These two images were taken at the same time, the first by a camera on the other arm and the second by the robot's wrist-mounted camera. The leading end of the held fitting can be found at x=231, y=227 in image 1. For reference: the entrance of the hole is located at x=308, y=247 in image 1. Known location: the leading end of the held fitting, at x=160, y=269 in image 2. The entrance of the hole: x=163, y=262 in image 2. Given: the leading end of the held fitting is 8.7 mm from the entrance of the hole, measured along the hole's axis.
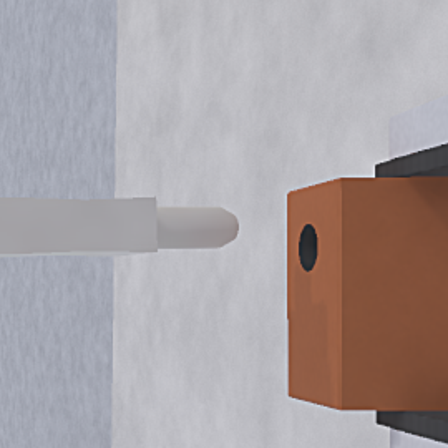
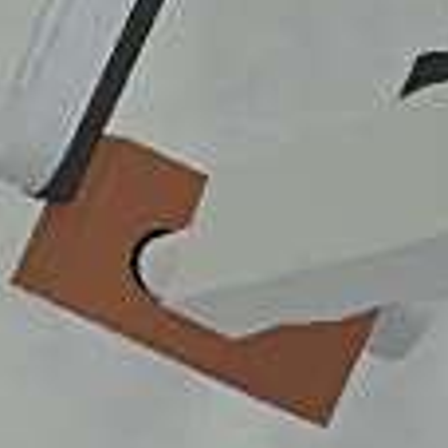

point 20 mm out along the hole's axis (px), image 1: x=138, y=248
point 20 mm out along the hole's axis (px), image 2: x=239, y=282
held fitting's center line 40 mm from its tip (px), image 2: x=400, y=202
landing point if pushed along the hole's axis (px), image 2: x=131, y=262
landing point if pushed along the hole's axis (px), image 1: x=304, y=227
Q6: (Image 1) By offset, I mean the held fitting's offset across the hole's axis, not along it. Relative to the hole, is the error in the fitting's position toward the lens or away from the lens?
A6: Away from the lens
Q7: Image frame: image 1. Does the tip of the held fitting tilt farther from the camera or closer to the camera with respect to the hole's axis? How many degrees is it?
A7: farther, 12°
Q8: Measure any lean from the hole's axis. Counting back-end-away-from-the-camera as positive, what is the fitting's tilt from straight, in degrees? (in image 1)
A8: -12 degrees
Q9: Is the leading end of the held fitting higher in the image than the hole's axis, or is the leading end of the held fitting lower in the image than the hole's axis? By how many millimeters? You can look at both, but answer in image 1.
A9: higher, 2.5 mm
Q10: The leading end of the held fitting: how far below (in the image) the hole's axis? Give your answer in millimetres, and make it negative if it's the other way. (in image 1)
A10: -2.5
